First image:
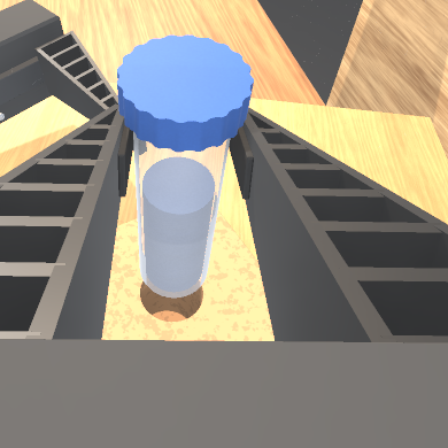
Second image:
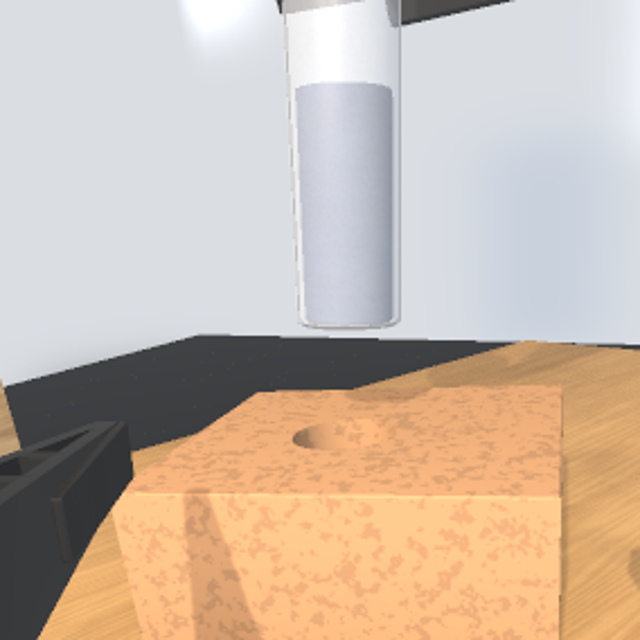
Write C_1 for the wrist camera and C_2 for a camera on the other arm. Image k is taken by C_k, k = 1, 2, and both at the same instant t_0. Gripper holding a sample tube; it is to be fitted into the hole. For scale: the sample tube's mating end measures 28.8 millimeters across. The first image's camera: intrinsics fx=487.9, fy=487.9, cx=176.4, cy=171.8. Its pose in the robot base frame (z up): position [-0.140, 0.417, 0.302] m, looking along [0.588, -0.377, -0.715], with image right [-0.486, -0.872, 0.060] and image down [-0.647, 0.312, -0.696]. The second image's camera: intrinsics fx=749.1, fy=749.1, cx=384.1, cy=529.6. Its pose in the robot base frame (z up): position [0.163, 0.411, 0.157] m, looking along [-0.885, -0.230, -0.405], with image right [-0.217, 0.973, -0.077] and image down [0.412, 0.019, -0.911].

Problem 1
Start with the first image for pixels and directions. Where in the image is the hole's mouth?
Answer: (171, 292)
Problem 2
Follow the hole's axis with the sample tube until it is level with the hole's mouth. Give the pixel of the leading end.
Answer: (170, 303)
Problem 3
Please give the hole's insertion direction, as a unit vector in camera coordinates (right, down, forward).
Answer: [-0.06, 0.70, 0.72]
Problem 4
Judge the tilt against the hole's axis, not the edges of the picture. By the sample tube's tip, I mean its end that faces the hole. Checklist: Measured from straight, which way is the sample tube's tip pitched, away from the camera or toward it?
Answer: The tip is pitched 4.6° away from the camera.
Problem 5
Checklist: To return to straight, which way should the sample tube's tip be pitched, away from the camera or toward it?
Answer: The tip should be pitched 4.6° toward the camera.
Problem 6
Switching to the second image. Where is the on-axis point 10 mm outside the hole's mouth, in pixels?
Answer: (340, 400)
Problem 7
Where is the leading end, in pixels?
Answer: (349, 324)
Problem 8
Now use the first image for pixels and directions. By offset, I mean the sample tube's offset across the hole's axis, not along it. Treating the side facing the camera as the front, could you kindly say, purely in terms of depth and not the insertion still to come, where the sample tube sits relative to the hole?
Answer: In front of it
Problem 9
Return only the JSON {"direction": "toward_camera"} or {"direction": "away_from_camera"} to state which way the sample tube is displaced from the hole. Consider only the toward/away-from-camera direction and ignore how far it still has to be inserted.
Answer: {"direction": "toward_camera"}
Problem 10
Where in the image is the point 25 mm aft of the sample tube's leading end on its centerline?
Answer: (175, 235)
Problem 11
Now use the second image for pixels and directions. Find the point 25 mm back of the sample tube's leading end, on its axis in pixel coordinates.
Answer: (347, 228)
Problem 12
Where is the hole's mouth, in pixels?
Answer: (344, 433)
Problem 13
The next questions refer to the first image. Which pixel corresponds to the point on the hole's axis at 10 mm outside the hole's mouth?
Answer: (172, 281)
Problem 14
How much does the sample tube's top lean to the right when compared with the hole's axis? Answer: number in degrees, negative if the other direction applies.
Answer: -1.1
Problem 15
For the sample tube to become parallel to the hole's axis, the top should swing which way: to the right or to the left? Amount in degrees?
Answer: 1.1° right
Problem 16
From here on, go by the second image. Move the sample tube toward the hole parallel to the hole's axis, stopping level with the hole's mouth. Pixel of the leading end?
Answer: (359, 428)
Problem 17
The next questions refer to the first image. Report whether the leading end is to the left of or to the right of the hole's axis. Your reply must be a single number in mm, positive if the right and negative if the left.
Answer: 0
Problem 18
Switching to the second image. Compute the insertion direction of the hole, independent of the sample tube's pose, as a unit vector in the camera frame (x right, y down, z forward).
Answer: [0.08, 0.91, 0.41]
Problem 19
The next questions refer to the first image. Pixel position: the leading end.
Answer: (173, 267)
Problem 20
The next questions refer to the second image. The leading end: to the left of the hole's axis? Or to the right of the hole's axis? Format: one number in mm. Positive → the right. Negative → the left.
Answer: 5
